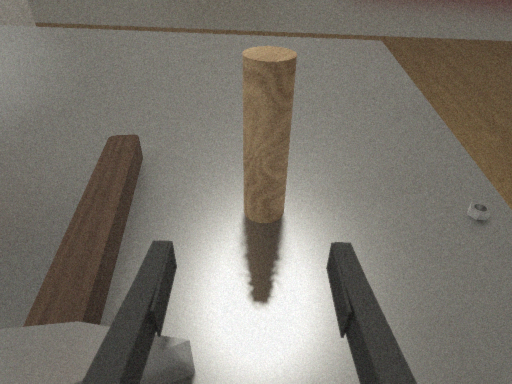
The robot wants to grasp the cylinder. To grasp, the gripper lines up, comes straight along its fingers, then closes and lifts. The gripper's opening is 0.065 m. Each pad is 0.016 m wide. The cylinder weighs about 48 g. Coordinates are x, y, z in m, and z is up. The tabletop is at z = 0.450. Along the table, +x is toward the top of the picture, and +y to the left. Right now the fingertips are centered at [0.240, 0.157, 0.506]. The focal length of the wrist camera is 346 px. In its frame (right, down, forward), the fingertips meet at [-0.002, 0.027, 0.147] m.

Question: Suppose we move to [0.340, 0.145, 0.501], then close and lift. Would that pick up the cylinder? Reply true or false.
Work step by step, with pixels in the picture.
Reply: Open fingertips: [222, 146] and [320, 148]
Their height above the table: 0.051 m
Way in: clear.
The fingers overlap it by 0.018 m from their tips.
Width at the pads: 0.029 m
Once gripped, the pads press on it head-on.
Weight: about 48 g
Center of mass: [266, 143]
The pads can hold that.
Answer: true

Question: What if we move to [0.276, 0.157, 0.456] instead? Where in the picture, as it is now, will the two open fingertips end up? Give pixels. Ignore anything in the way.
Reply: [196, 266] and [306, 267]

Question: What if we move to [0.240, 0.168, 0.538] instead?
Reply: [134, 192] and [311, 194]

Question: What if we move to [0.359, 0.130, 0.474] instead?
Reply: [246, 165] and [332, 166]

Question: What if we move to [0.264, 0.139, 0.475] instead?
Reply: [225, 260] and [347, 262]
